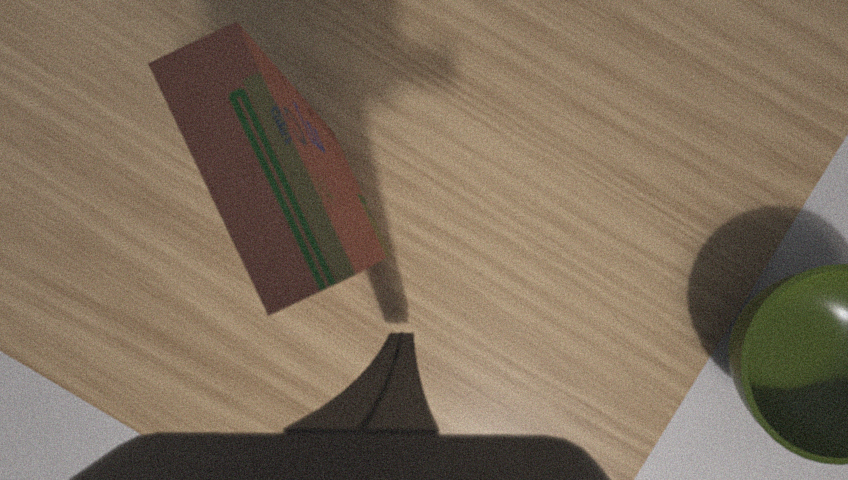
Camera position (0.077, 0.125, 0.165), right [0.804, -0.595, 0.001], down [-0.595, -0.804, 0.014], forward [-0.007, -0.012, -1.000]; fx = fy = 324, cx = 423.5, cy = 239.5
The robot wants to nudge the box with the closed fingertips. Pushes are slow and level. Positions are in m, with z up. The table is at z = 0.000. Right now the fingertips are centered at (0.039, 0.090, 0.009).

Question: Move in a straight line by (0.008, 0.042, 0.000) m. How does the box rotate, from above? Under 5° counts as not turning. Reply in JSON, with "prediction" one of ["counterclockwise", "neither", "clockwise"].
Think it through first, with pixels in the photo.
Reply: The push goes from (402, 340) to (363, 260).
In the photo, it goes mostly up.
The center of mass is at (312, 192). Projected to the push's height, it's at (336, 201).
The push's line passes through the center of mass.
Pushing up, through the center of mass, slides it with almost no turn.
Answer: {"prediction": "neither"}
